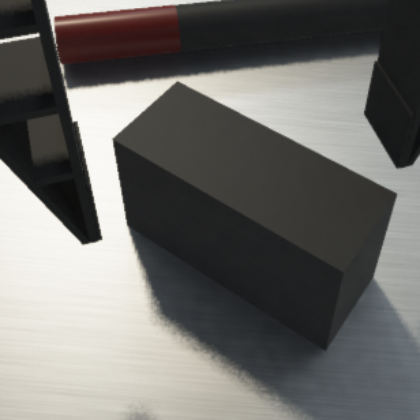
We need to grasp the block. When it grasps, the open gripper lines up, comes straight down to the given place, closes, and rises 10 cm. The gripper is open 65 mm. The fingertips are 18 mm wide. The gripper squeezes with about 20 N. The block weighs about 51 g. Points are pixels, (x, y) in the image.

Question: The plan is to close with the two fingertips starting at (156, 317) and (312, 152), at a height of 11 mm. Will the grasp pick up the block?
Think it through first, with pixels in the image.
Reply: Way in: clear.
The fingers overlap it by 25 mm from their tips.
Width at the pads: 25 mm
Once gripped, the pads press on it head-on.
Weight: about 51 g
Center of mass: (248, 211), 1 mm horizontally from the middle of where it's gripped
The pads can hold that.
Answer: Yes.
